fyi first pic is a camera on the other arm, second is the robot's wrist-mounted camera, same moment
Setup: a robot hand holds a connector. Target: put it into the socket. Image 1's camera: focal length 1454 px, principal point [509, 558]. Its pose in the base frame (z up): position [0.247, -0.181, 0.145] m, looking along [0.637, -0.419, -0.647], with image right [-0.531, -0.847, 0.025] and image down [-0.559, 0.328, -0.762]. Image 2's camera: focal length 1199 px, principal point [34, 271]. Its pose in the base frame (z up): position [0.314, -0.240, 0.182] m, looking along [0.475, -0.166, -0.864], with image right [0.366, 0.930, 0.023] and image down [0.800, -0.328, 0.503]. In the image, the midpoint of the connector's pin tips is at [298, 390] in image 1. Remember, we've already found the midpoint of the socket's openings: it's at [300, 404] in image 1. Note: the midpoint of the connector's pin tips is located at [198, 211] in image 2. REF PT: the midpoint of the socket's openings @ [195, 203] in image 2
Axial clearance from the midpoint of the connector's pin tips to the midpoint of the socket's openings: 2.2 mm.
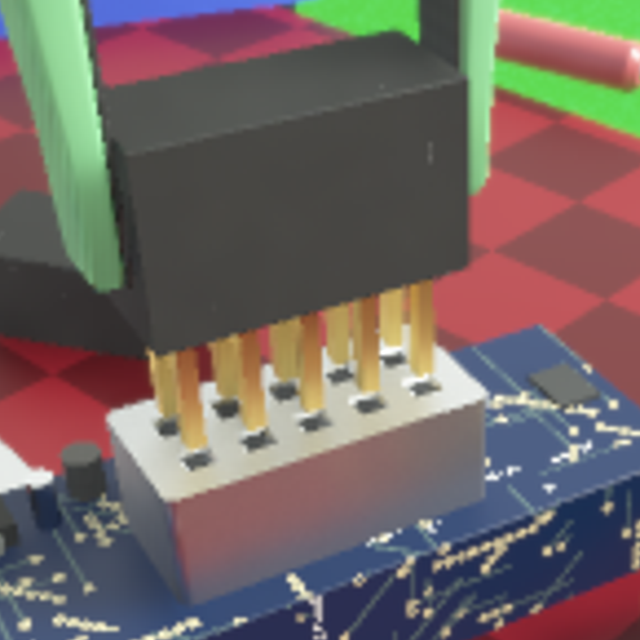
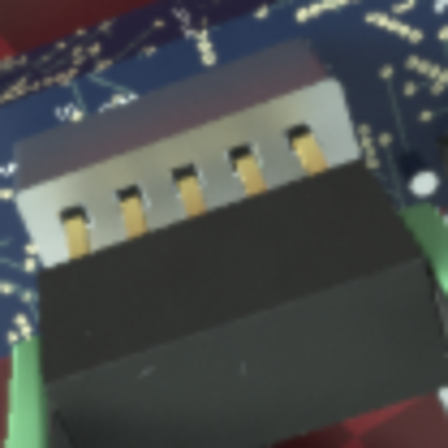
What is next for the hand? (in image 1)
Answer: It's lined up and straight, so slide it straight in.
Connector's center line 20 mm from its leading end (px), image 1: [287, 250]
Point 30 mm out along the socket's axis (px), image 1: [282, 190]
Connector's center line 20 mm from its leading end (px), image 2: [221, 287]
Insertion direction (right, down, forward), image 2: [-0.02, -0.50, 0.86]
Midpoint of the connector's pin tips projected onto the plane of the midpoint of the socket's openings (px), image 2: [195, 203]
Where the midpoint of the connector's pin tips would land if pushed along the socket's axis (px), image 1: [299, 404]
